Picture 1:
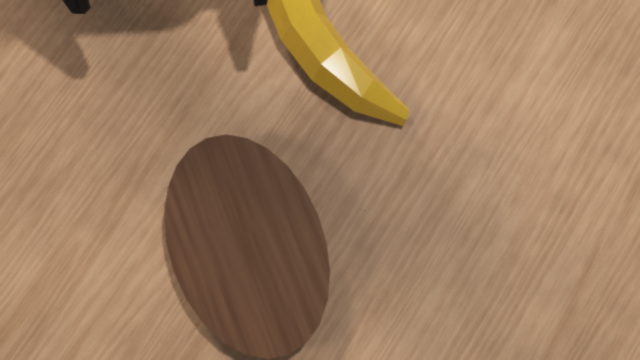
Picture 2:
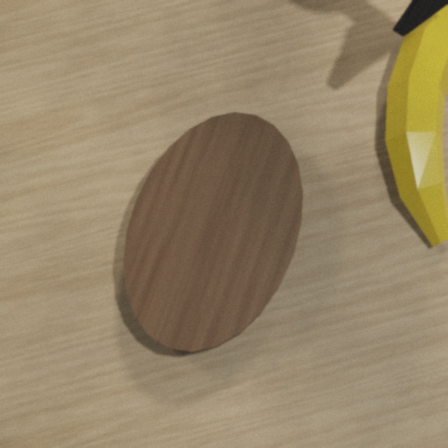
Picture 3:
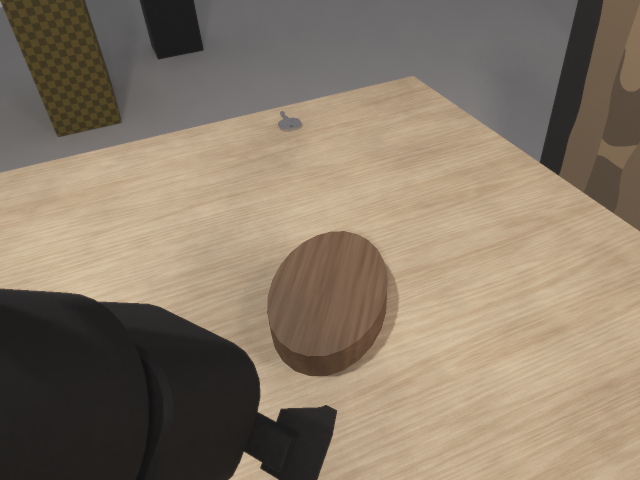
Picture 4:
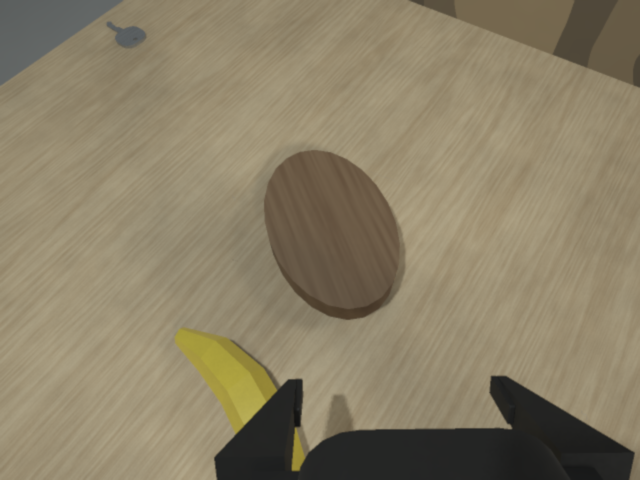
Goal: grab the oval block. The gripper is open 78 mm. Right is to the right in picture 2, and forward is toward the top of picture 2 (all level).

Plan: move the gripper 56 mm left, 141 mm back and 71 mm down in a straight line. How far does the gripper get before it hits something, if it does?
About 103 mm
